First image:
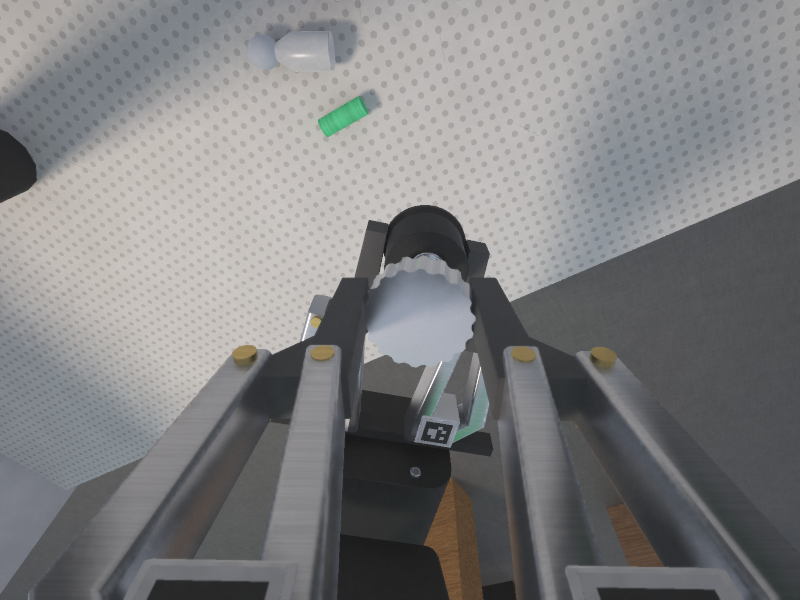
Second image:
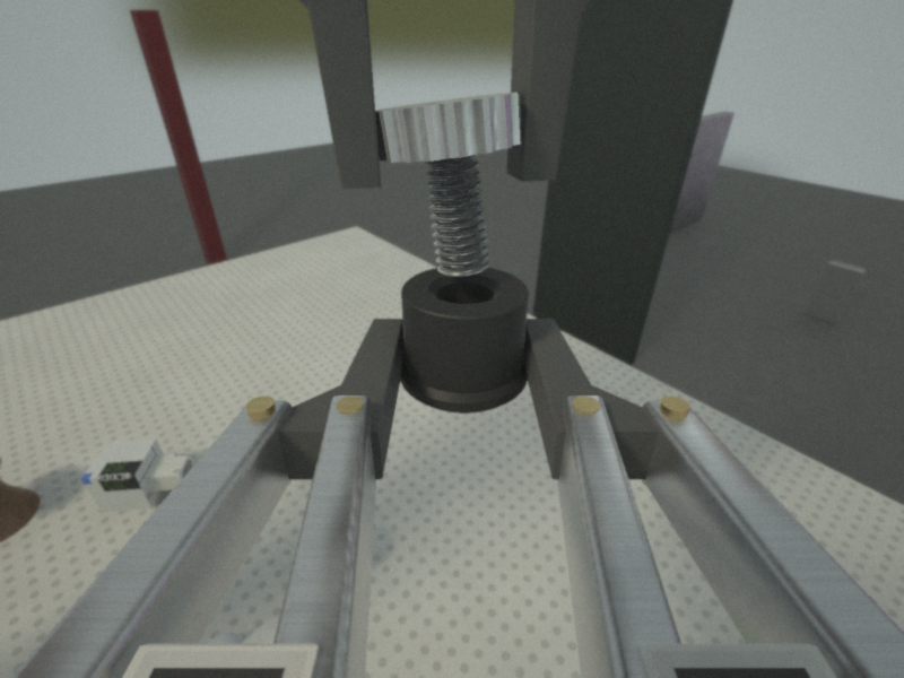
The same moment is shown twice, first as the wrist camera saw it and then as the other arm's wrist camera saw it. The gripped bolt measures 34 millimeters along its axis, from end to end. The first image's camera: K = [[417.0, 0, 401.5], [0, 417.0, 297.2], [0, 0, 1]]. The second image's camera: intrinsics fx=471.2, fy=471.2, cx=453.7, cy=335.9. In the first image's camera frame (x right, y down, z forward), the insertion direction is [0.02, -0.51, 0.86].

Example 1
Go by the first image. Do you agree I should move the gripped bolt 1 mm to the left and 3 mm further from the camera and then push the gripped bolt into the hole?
No. Tilt the gripped bolt's tail end 6° to the right and 4° further from the camera, pivoting on its tip. Then make that move, and guide it straight in.
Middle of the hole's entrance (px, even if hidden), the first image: (426, 271)
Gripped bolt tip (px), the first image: (427, 268)
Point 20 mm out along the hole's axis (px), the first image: (428, 303)
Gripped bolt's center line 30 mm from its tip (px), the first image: (418, 314)
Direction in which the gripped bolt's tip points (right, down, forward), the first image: [0.13, -0.46, 0.88]
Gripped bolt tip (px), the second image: (463, 268)
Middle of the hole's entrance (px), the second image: (464, 287)
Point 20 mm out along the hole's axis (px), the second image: (466, 196)
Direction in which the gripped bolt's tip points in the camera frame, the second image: [0.12, 0.88, 0.46]
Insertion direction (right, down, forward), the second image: [0.00, 0.87, 0.50]
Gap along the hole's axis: 4 mm
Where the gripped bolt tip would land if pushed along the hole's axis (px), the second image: (463, 282)
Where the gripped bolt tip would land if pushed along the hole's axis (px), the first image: (427, 263)
